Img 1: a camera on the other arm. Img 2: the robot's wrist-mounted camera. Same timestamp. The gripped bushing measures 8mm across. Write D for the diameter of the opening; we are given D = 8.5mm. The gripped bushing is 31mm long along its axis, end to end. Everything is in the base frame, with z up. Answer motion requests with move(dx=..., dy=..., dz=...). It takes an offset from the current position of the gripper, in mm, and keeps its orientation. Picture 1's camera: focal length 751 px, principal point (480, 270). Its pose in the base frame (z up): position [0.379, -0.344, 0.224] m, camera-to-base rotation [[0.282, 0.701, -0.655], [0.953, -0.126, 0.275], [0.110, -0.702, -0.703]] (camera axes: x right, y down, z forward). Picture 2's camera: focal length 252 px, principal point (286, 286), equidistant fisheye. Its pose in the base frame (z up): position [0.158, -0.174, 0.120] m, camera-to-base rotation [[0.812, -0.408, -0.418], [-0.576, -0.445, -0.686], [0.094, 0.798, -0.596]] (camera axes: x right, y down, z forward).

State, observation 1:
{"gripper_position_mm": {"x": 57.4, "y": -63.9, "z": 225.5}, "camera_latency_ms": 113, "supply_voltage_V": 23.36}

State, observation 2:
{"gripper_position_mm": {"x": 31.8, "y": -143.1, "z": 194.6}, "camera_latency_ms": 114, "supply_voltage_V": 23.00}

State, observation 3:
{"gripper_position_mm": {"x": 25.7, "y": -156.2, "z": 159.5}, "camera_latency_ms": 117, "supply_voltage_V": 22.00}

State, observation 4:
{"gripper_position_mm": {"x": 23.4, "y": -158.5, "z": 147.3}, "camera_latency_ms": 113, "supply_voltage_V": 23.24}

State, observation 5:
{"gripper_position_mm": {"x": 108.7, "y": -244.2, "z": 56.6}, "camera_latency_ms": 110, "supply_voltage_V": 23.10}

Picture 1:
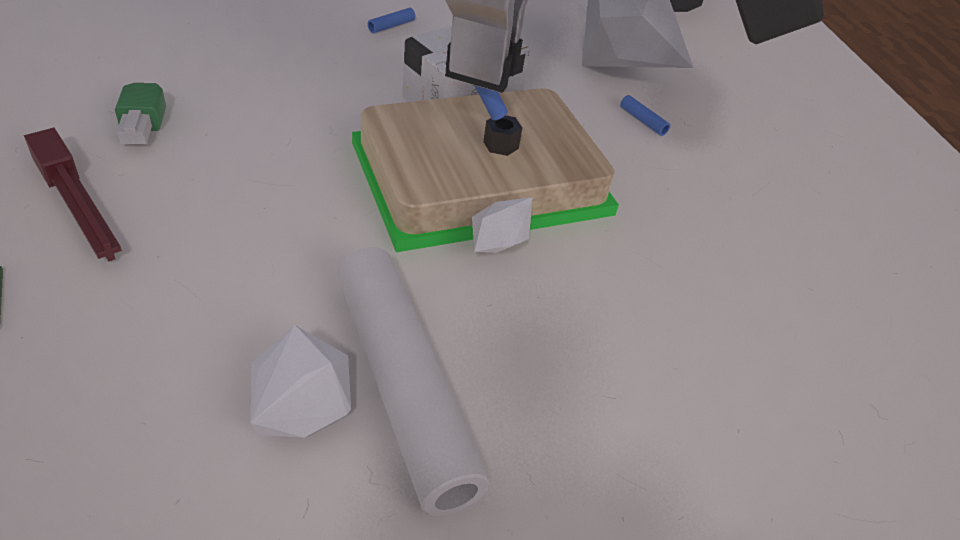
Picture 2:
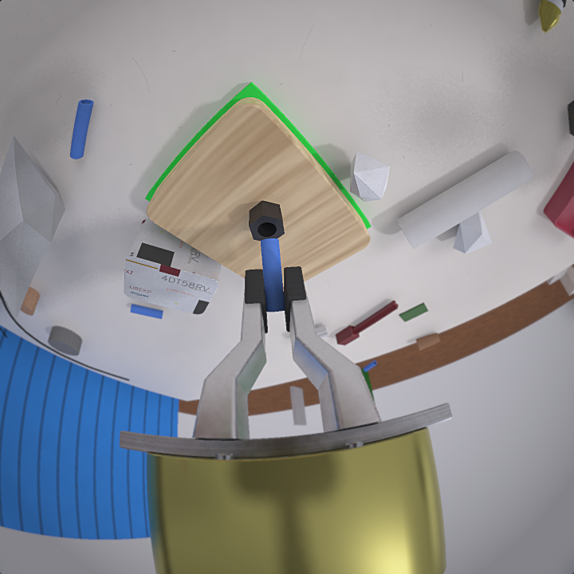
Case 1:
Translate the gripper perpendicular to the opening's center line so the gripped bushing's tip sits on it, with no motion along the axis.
move(dx=0.8, dy=2.5, dz=0.0)
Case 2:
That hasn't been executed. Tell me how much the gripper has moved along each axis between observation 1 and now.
{"x": 51.3, "y": -180.3, "z": -168.9}
